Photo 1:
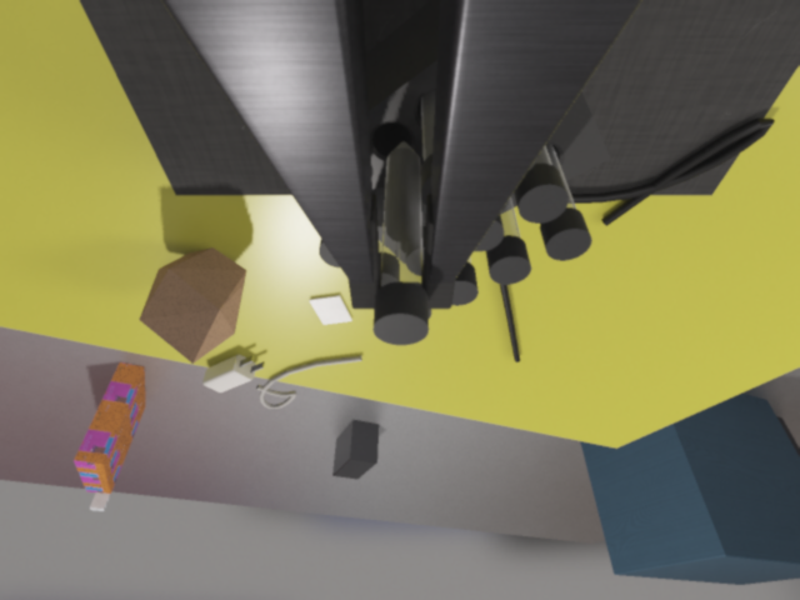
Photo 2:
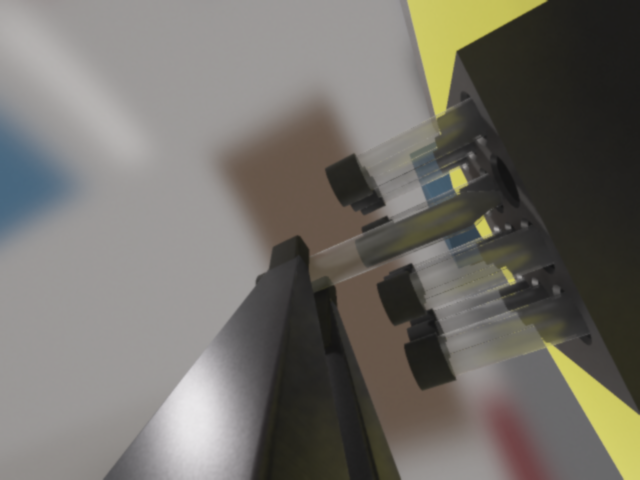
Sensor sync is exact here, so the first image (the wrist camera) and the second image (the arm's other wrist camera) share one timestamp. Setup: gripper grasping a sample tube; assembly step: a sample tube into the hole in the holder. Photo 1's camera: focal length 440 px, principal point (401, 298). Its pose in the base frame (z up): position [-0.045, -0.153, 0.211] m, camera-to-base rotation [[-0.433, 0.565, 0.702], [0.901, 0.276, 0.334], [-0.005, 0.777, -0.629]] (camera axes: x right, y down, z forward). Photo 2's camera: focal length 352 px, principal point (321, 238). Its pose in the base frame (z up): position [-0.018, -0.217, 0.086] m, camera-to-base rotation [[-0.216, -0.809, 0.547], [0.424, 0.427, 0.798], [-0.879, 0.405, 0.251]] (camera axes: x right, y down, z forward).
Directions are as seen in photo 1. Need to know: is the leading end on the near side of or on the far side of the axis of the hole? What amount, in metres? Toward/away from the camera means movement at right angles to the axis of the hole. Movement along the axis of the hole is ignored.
0.0001 m to the far side

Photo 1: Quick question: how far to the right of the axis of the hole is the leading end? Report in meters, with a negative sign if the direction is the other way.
0.0045

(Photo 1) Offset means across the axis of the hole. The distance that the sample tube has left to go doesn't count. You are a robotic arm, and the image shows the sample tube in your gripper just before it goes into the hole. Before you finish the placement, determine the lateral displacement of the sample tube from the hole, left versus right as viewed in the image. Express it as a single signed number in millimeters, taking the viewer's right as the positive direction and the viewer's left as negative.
+4.5 mm

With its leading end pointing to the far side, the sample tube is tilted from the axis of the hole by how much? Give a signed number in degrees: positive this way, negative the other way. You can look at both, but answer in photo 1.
-1

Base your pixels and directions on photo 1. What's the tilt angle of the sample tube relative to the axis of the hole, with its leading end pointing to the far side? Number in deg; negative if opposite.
-1

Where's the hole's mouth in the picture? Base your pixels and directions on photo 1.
(392, 142)

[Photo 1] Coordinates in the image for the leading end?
(403, 145)

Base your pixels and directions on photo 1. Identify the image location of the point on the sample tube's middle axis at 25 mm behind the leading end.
(403, 186)

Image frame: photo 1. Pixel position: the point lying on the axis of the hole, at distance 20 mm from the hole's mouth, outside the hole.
(391, 173)

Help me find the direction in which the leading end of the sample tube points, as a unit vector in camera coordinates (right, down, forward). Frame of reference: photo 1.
[0.01, -0.78, 0.62]

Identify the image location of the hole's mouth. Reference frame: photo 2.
(504, 181)

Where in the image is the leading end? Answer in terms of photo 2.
(501, 195)

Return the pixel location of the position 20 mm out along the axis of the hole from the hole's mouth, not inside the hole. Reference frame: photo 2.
(440, 209)

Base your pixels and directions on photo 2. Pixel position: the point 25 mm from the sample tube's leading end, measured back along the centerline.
(424, 227)

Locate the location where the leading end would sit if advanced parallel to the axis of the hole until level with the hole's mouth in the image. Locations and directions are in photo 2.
(507, 192)

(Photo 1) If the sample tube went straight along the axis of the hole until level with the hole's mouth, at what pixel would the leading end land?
(403, 143)
